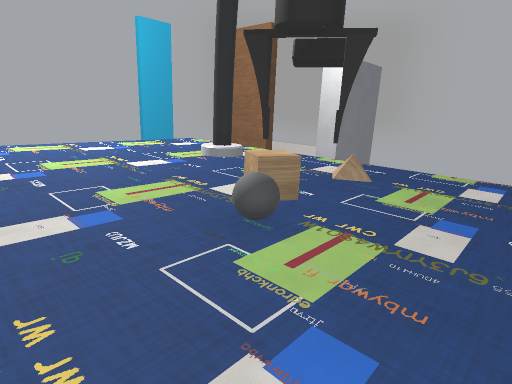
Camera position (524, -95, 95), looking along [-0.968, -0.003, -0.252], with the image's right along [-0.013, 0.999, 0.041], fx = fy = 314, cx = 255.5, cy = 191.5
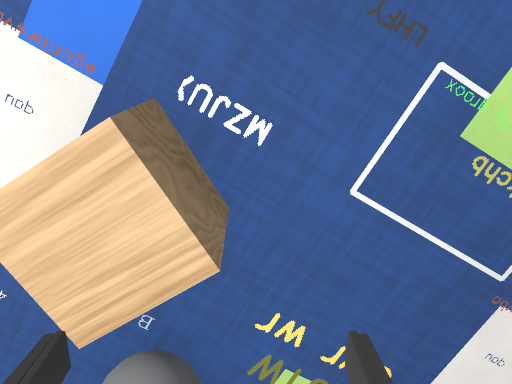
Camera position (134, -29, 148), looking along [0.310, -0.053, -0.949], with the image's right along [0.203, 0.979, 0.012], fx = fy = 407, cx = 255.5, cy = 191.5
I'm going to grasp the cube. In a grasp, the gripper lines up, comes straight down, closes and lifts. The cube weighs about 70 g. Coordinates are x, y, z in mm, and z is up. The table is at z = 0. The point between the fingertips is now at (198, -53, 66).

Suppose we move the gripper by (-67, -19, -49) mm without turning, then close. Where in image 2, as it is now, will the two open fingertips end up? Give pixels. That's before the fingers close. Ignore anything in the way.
(2, 75) and (220, 77)

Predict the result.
The fingers miss it, and close on air.

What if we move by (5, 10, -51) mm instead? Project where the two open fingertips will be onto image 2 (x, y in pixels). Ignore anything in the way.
(159, 260) and (343, 260)
